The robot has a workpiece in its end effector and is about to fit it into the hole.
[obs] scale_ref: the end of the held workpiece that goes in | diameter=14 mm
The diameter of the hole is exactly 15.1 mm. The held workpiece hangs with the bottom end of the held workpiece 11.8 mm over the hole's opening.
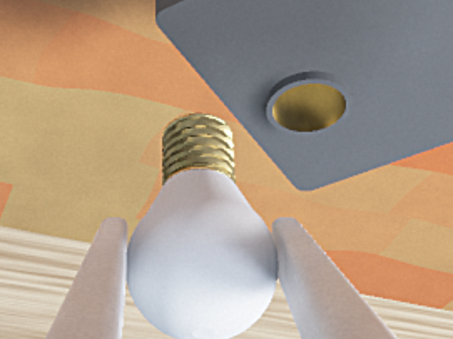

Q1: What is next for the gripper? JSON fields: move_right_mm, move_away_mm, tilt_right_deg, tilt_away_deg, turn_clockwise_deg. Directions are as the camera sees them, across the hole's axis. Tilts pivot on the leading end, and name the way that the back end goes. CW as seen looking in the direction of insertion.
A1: {"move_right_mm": 22.6, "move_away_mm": 8.9, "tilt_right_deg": 0, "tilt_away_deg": 1, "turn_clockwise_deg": 0}
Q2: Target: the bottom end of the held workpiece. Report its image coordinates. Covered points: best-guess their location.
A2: (197,134)
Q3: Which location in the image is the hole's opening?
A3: (309,108)
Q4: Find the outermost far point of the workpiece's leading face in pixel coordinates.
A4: (200,156)
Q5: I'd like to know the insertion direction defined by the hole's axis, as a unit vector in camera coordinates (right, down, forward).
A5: [0.00, -0.84, 0.54]
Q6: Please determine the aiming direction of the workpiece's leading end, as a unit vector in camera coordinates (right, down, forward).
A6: [0.00, -0.84, 0.55]
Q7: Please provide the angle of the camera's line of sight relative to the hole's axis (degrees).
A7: 49 deg
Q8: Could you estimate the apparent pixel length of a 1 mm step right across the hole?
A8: 4.9
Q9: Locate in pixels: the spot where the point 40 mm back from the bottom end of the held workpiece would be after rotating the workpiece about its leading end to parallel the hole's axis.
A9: (202,313)
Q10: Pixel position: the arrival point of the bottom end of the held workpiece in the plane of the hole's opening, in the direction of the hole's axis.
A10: (195,89)
